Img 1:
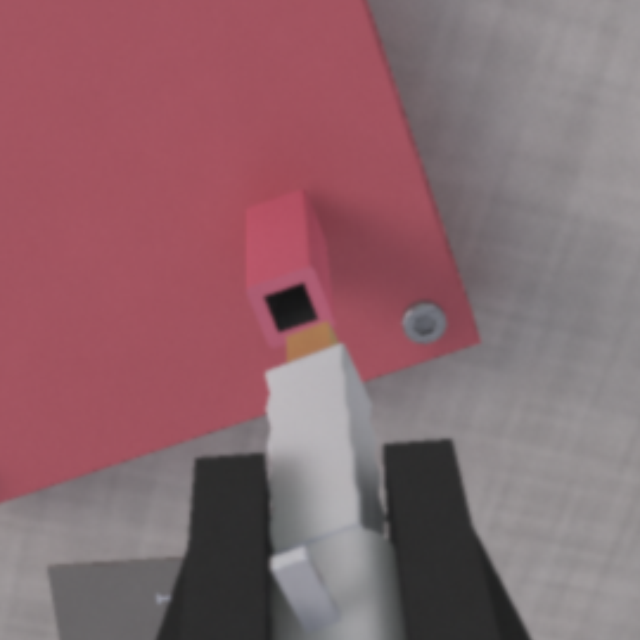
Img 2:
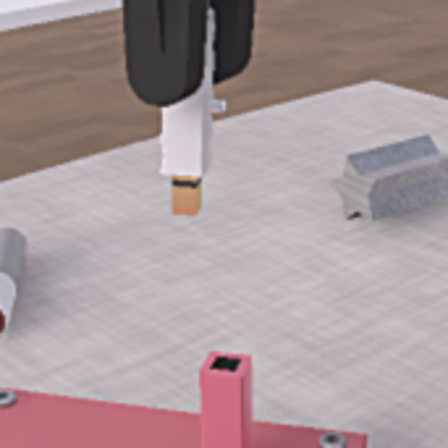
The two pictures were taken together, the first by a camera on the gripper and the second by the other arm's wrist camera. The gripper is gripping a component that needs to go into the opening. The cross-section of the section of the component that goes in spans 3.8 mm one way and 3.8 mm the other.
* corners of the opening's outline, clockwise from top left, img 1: (262, 296), (304, 282), (319, 319), (278, 333)
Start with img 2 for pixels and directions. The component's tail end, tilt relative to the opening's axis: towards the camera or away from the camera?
towards
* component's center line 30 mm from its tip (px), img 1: (331, 558)
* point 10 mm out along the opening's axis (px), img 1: (293, 352)
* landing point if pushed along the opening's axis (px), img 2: (192, 347)
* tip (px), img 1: (315, 346)
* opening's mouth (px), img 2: (225, 363)
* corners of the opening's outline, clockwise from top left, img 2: (216, 355), (242, 358), (235, 372), (209, 369)
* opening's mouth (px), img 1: (291, 307)
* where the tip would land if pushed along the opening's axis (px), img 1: (306, 235)
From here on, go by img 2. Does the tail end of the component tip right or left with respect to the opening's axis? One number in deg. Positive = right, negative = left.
+2
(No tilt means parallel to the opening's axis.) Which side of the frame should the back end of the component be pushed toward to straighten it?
Left
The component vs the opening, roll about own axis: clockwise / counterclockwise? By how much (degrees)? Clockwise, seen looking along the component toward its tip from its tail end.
counterclockwise, 3°
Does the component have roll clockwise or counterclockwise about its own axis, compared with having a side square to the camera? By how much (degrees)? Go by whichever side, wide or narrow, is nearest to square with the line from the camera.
Unclear from this view: probably between 55° clockwise and 6° clockwise. A closer look or another angle would help.
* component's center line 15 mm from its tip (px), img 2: (187, 118)
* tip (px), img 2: (187, 210)
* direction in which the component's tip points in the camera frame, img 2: [-0.02, 0.87, 0.50]
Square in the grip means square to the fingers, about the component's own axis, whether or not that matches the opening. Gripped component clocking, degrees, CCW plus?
+19°
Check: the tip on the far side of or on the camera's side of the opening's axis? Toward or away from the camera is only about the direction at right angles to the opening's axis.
far side
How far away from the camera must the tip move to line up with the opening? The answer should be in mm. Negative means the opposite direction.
-5.8
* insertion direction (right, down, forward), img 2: [0.01, 0.88, 0.48]
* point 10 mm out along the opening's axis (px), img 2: (224, 308)
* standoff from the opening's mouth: 24.2 mm
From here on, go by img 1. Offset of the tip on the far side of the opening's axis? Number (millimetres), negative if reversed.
-7.7
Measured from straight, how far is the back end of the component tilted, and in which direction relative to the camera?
3°, away from the camera
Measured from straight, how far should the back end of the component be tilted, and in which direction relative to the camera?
3°, toward the camera
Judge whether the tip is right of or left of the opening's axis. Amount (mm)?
right, 2.0 mm
